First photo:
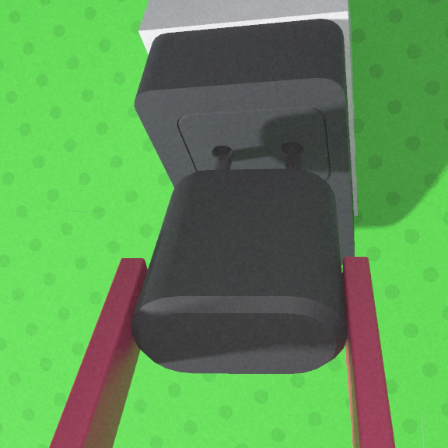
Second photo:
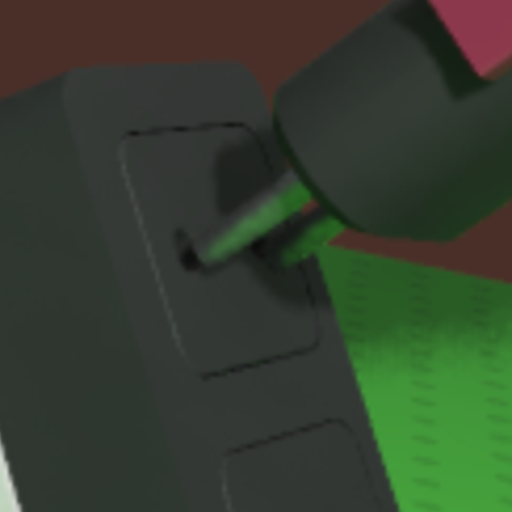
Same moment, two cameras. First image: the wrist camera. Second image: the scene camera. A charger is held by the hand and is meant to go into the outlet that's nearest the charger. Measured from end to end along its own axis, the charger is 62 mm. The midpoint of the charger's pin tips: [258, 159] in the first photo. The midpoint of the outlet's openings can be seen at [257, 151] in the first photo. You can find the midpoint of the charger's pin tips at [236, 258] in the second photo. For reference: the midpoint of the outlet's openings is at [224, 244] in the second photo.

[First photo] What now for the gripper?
Swing the charger's back end 16° away from the viewer, pivoting on its tip. Turn it 6° anticlockwise, as seen from its back end. Shift the charger 0.6 mm to the left and 2.1 mm toward the viewer. Then guide it straight in.
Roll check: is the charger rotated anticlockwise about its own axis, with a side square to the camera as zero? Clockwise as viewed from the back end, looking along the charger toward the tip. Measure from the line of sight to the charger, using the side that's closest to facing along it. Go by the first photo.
Yes
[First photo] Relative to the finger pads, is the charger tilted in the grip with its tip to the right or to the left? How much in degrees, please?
0°
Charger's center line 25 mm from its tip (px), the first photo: [252, 217]
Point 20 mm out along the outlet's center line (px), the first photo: [250, 211]
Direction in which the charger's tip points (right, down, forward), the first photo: [0.03, -0.63, 0.78]
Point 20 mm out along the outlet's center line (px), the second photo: [365, 195]
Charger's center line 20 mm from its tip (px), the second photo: [362, 168]
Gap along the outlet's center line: 1.0 mm
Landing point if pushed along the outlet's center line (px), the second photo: [229, 261]
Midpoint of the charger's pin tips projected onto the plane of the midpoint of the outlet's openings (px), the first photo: [258, 156]
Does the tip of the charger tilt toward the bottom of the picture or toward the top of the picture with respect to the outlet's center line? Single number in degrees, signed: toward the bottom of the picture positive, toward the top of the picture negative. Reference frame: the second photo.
+16
